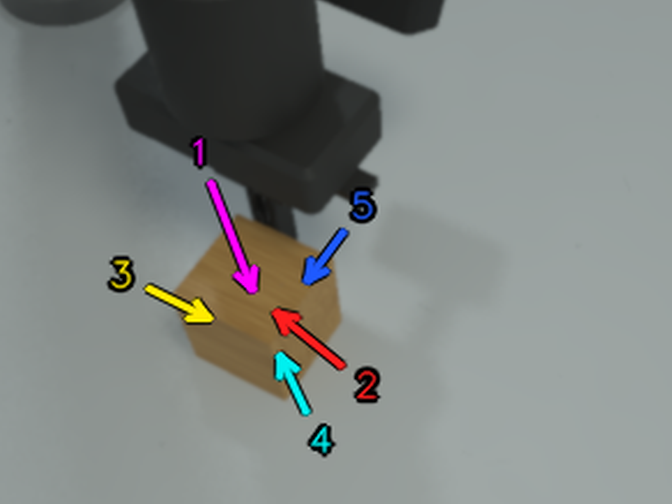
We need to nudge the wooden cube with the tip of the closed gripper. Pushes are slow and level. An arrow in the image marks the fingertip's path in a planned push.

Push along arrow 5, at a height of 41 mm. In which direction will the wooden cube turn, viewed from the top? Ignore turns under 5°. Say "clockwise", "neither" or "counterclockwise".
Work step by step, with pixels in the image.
The push goes from [343, 232] to [307, 280].
In the image, it goes mostly down.
The center of mass is at [261, 309]. Projected to the push's height, it's at [256, 290].
The push's line passes right of the center of mass.
Pushing down, right of the center of mass, turns it clockwise.
Answer: clockwise
